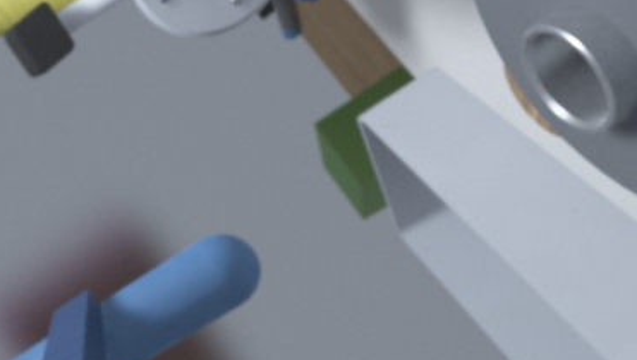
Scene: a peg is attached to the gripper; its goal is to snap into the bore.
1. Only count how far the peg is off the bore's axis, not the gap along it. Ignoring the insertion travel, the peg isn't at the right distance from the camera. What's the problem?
It's too far from the camera.
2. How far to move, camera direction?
7 mm toward the camera.
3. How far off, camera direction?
7 mm too far from the camera.
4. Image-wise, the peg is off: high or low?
High
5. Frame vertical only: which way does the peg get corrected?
Toward the bottom
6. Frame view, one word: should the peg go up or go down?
down
